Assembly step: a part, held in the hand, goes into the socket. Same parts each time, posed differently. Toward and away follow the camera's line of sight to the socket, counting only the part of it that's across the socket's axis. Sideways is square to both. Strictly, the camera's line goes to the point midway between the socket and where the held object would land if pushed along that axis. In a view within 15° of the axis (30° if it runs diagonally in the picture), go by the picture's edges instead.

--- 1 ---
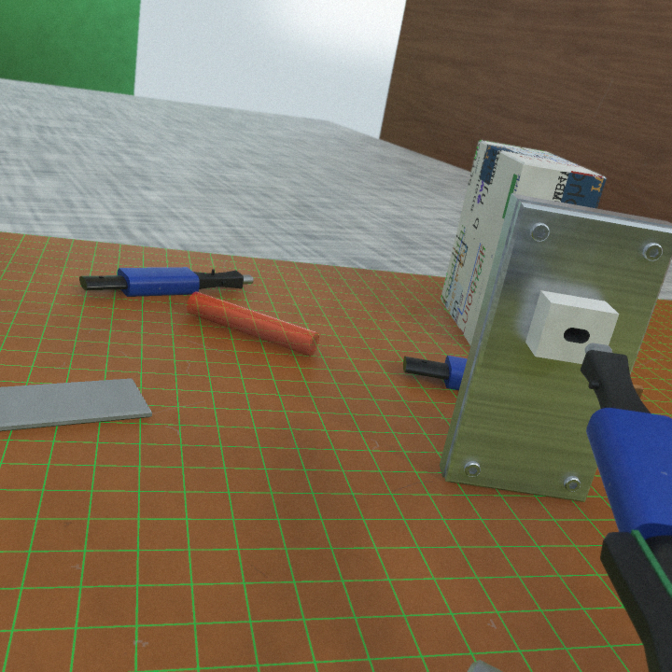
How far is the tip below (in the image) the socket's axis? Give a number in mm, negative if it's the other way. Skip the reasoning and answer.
-2
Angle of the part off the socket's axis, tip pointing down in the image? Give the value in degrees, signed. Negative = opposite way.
-10
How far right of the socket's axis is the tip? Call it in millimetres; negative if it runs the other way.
0
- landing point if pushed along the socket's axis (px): (579, 328)

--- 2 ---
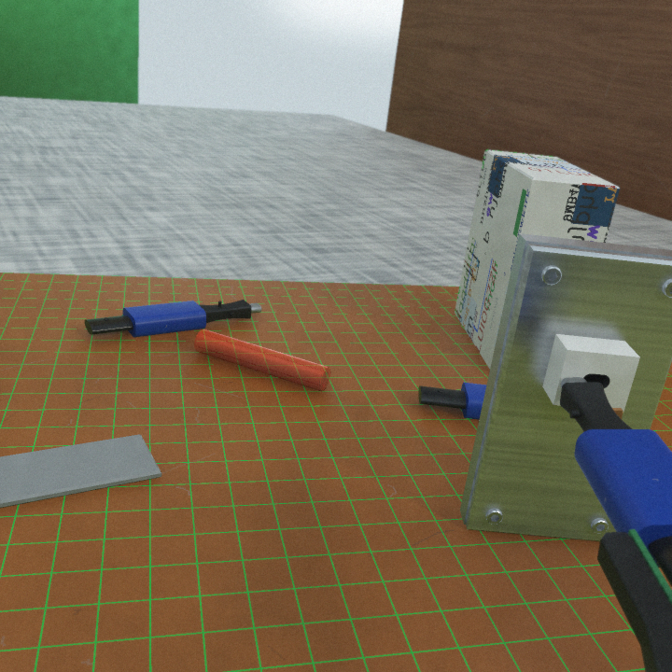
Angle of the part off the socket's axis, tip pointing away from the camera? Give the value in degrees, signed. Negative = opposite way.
0
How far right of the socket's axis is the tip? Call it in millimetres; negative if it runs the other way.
-4
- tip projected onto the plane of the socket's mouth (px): (572, 382)

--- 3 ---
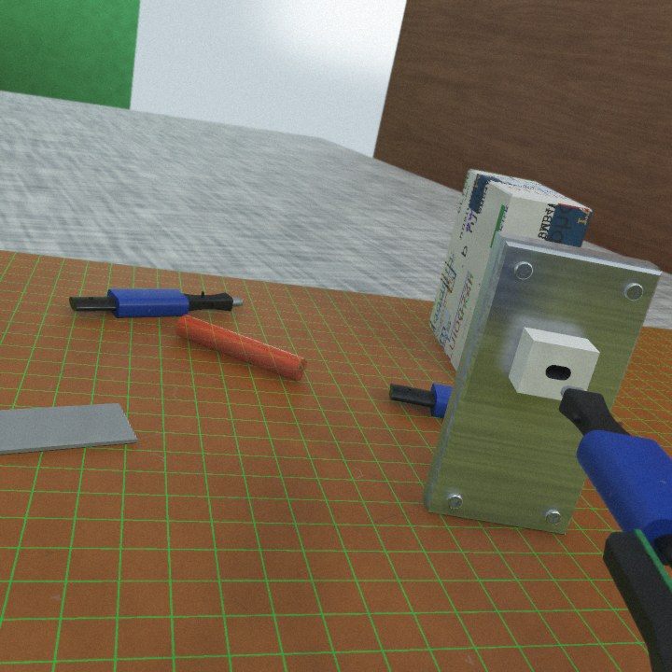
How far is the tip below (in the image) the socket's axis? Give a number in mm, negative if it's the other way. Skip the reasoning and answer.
0
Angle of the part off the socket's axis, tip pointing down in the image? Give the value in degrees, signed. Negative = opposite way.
0
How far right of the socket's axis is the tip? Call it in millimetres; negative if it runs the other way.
0
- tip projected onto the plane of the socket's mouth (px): (558, 372)

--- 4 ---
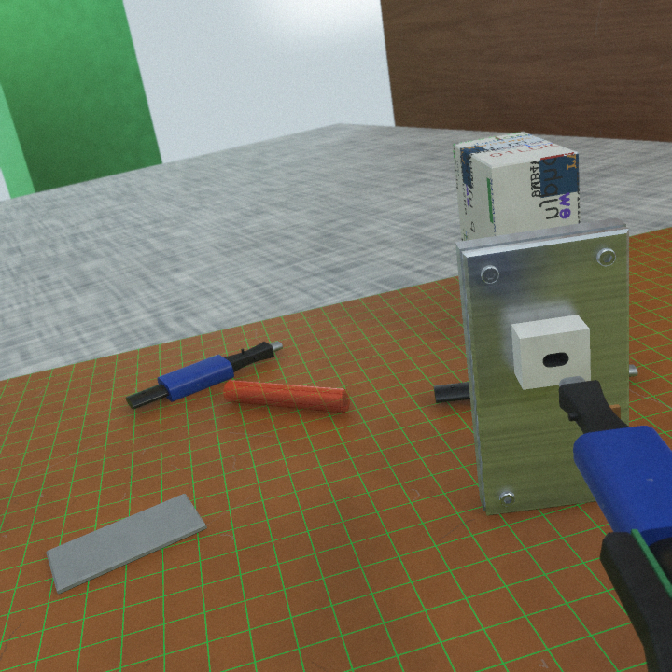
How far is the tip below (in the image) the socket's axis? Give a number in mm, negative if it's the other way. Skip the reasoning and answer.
0
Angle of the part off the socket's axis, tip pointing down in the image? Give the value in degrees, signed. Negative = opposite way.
0
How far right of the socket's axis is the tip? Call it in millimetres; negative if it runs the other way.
0
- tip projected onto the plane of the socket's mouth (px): (555, 359)

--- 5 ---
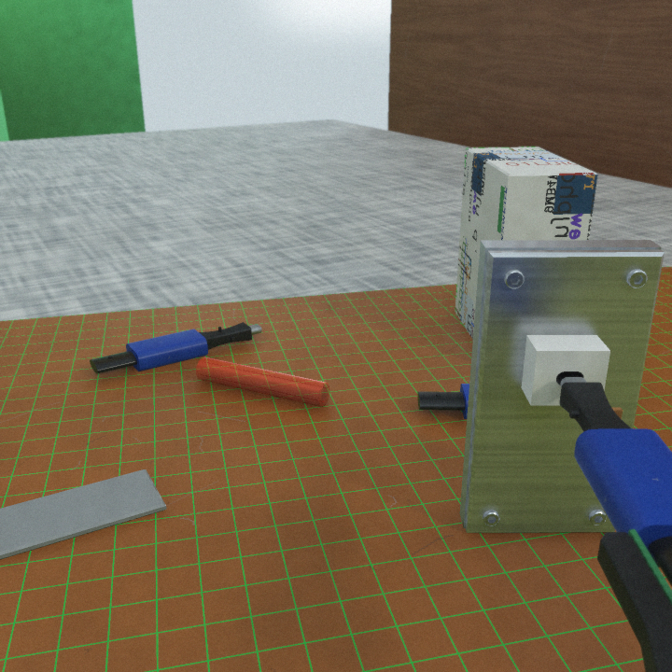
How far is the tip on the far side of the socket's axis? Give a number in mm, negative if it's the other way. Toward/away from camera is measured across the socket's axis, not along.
0
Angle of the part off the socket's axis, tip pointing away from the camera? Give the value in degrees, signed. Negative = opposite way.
0
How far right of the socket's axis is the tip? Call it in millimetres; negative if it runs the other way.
0
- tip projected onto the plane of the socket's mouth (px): (569, 378)

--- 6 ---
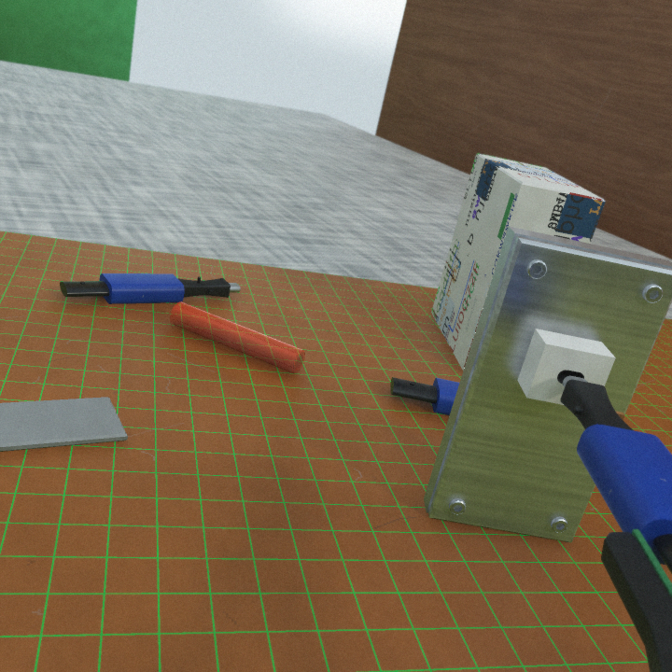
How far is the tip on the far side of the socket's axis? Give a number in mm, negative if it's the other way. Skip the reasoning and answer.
0
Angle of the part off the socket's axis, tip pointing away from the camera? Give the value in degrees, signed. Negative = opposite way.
0
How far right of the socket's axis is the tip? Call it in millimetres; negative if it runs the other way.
0
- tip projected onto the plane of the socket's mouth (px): (571, 378)

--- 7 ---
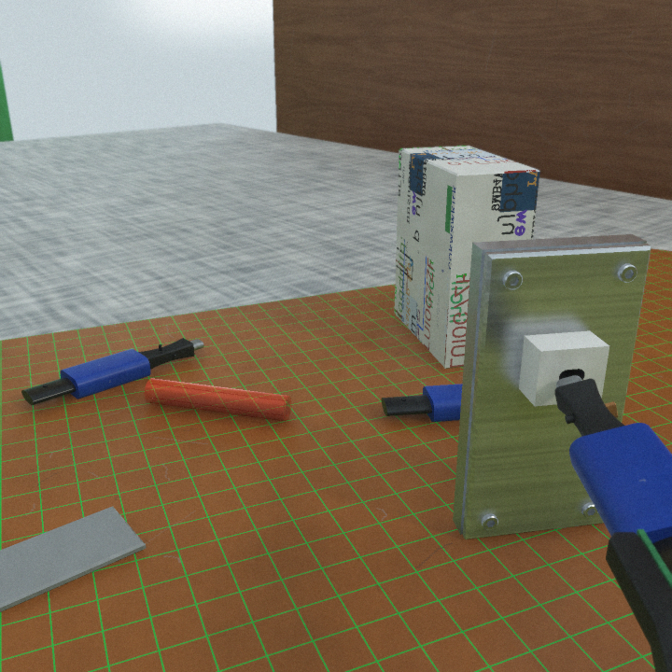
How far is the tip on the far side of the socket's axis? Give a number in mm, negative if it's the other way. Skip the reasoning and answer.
-1
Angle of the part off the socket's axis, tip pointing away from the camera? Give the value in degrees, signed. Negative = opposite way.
7
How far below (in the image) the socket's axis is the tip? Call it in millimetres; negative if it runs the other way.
1
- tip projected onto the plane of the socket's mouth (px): (564, 379)
